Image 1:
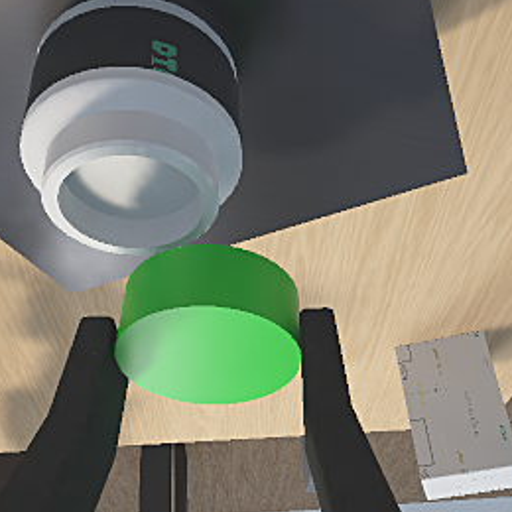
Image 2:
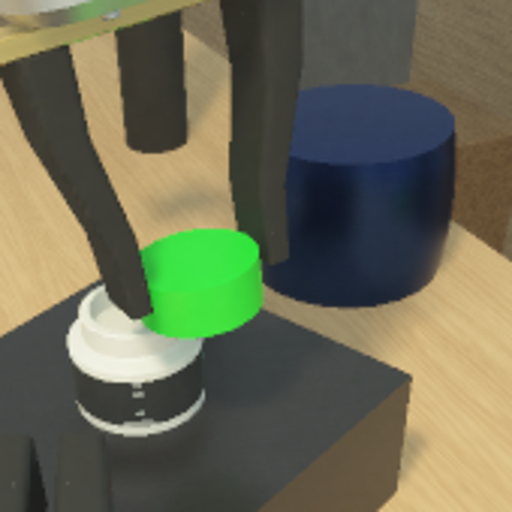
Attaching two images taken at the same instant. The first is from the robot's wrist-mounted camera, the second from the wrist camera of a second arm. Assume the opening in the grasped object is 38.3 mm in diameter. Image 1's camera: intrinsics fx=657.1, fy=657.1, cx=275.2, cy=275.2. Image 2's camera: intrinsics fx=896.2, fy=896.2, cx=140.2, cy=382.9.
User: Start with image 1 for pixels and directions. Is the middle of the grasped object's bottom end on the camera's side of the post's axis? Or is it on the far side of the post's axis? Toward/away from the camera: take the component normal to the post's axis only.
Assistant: Far side
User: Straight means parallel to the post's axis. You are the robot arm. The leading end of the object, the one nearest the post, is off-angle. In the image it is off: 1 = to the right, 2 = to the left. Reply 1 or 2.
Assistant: 1
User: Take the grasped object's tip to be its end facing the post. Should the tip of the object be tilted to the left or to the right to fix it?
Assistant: The tip should be tilted to the left.
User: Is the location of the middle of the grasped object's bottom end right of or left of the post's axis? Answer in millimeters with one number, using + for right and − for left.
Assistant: 18.1
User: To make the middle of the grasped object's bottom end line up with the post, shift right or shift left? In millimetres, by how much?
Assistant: 18.1 mm left
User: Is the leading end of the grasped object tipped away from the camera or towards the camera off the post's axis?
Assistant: Away
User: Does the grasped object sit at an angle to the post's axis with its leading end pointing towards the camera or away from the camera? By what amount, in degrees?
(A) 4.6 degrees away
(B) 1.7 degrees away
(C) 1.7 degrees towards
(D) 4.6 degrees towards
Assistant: A
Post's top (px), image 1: (132, 205)
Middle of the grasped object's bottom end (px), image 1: (212, 300)
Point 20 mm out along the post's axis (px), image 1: (127, 284)
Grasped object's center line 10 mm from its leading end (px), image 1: (210, 335)
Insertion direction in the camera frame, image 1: [-0.08, -0.83, 0.55]
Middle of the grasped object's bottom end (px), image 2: (200, 303)
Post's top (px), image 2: (131, 305)
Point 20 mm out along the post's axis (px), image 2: (126, 255)
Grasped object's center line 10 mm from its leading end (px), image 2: (196, 277)
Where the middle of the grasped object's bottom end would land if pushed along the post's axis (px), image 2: (202, 328)
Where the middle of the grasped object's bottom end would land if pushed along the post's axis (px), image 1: (211, 266)
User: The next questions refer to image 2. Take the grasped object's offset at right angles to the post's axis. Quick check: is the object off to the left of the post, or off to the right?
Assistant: It's off to the right.
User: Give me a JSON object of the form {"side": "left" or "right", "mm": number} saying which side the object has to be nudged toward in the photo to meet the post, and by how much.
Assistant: {"side": "left", "mm": 23.1}
